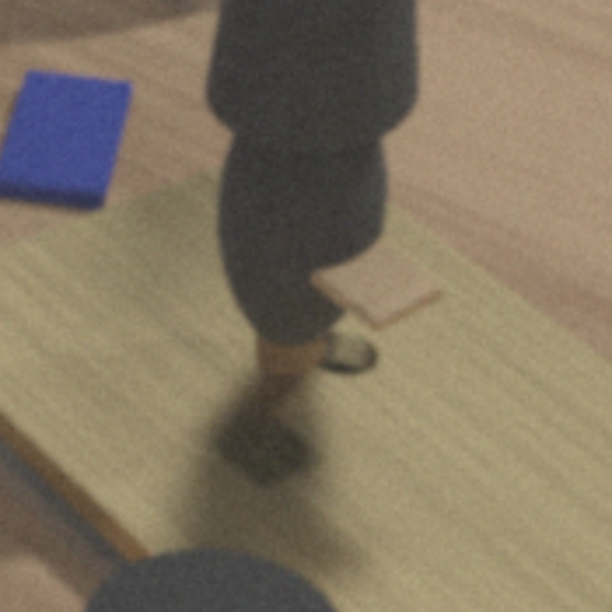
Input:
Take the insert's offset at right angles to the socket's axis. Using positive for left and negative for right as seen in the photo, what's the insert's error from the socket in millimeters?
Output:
+6 mm

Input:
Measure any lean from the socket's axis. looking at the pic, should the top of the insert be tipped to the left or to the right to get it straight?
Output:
right

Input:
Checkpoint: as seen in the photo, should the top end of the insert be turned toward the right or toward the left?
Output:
right

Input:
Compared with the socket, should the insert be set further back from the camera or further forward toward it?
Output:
Further back

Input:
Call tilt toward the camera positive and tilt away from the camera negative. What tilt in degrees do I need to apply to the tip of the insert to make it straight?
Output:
+5.0°

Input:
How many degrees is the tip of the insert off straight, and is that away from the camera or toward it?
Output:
5.0°, away from the camera
